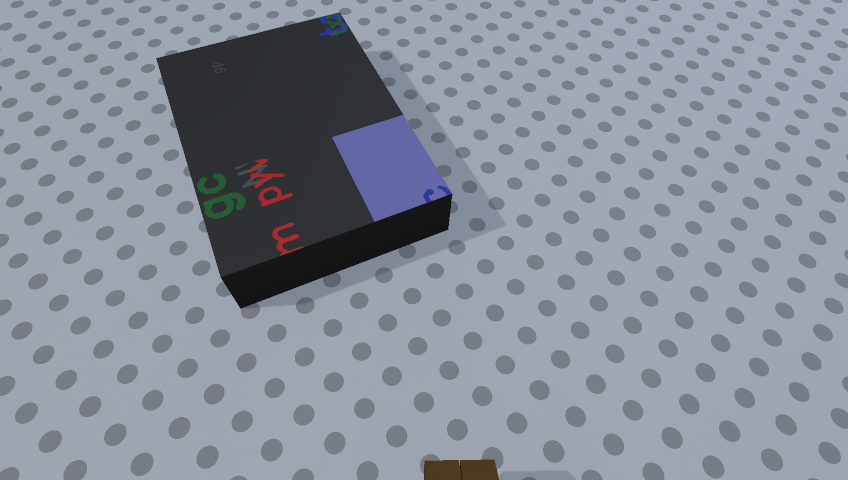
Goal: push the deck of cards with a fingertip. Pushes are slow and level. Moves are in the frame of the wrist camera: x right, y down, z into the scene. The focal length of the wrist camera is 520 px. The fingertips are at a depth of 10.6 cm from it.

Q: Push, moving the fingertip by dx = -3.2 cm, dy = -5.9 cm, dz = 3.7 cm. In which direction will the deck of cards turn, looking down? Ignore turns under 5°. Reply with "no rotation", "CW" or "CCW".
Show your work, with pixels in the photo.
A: The push goes from [457, 479] to [331, 202].
In the photo, it goes mostly up.
The center of mass is at [296, 140]. Projected to the push's height, it's at [293, 129].
The push's line passes through the center of mass.
Pushing up, through the center of mass, slides it with almost no turn.
Answer: no rotation
